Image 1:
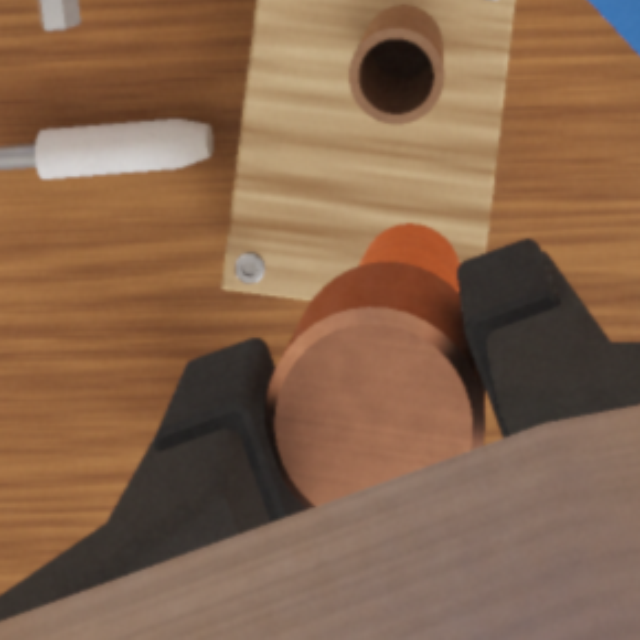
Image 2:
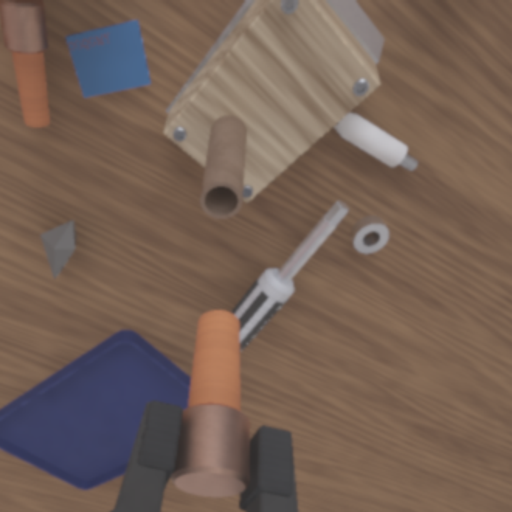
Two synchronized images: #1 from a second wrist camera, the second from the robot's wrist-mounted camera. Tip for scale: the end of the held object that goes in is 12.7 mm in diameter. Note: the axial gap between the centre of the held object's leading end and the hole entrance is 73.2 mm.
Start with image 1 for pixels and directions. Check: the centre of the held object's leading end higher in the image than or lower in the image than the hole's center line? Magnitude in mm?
12.5 mm lower
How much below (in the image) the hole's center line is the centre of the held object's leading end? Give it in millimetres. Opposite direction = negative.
12.5
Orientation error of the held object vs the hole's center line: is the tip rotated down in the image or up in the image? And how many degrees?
1.3° down
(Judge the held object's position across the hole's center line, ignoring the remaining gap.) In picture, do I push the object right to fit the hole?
No
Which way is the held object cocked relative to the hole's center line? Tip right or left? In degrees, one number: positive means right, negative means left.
2.6
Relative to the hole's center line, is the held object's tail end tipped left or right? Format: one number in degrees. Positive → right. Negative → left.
-2.6
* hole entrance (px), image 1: (396, 76)
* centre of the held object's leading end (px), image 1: (411, 274)
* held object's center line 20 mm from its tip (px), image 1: (397, 326)
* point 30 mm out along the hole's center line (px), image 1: (390, 104)
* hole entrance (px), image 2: (221, 201)
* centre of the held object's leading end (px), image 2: (218, 323)
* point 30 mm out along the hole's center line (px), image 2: (215, 253)
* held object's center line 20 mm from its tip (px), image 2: (215, 385)
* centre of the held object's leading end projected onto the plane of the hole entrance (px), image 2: (232, 171)
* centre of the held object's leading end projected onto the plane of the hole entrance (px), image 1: (419, 151)
